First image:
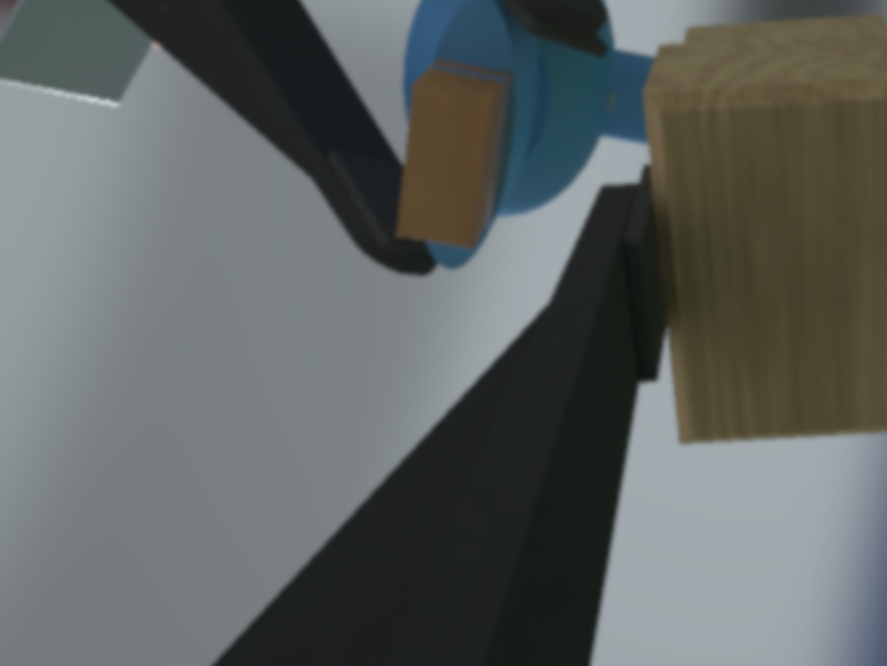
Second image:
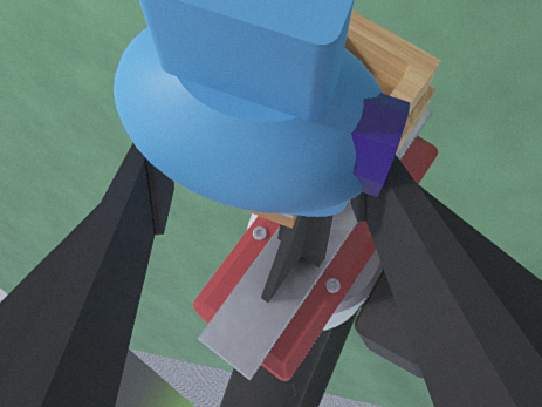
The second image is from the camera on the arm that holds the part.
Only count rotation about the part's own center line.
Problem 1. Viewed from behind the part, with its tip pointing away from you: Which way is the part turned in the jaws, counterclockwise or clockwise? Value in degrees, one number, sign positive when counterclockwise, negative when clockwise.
-25

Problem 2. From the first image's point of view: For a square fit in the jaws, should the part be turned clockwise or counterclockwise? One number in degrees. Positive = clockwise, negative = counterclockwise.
+25

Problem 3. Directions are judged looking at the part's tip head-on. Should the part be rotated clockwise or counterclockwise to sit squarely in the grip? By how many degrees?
Clockwise, 25 deg
